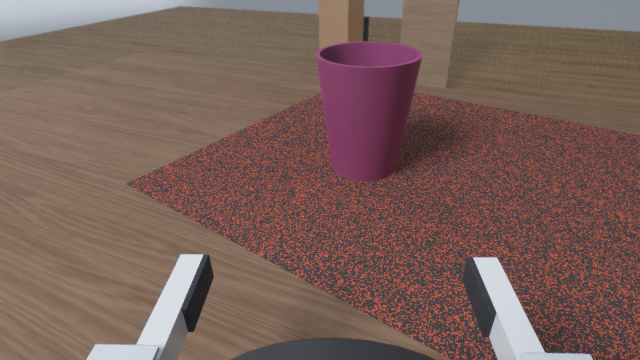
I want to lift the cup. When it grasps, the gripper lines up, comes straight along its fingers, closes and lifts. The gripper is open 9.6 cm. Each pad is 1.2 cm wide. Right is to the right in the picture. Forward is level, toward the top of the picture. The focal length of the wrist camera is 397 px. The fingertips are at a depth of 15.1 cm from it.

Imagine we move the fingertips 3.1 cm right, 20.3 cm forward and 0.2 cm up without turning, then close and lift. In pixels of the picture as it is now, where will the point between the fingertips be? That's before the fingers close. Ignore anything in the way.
(366, 88)

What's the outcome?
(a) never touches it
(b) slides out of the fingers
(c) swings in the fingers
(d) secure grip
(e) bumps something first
d
